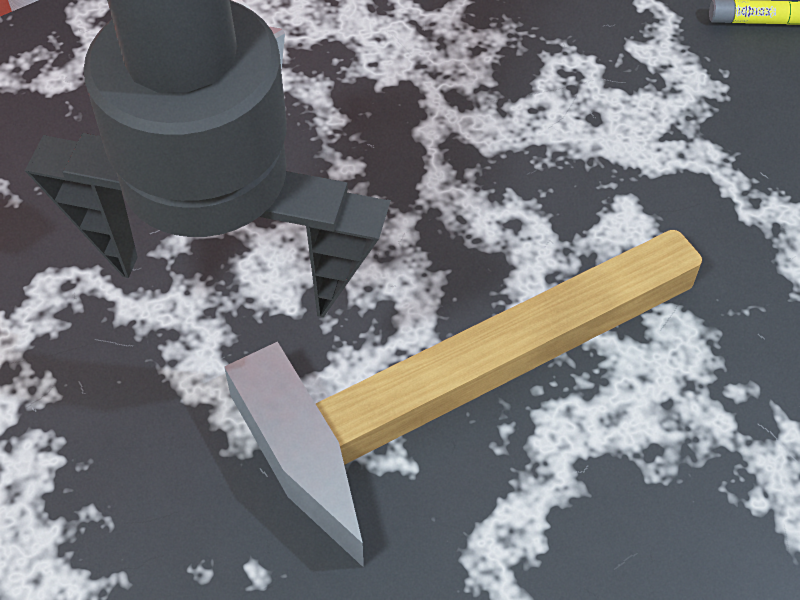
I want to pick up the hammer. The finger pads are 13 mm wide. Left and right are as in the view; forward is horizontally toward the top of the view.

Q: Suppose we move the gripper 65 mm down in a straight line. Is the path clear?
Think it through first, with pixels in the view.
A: Path of the gripper's tip: (226, 286) to (239, 355)
Height above the table: 79 mm to 14 mm
Nothing is in the way.
Answer: Yes
